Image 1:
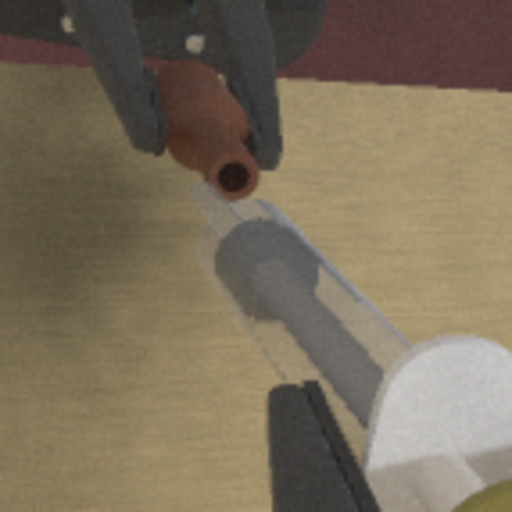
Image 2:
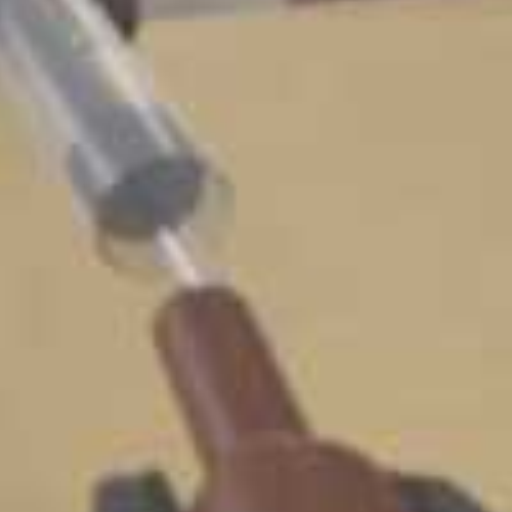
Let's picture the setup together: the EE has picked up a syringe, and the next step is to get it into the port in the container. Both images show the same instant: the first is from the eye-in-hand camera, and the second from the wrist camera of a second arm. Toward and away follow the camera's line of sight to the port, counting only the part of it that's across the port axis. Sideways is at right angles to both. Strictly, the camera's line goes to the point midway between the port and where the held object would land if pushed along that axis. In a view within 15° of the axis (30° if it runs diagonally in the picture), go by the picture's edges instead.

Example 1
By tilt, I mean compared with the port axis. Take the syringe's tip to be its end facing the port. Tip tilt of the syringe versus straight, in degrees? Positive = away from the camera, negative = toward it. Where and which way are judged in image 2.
+4°

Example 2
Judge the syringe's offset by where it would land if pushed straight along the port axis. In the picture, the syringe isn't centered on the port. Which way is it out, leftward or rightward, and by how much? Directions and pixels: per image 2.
Rightward, 2.8 mm

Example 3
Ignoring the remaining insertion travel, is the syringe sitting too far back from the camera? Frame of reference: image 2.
Yes.

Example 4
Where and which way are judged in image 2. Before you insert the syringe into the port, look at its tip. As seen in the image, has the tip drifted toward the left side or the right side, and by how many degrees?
The right side, 5 degrees

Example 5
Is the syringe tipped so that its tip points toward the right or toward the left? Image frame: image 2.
Its tip points toward the right.

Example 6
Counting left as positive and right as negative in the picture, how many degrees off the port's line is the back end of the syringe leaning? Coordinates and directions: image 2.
5°
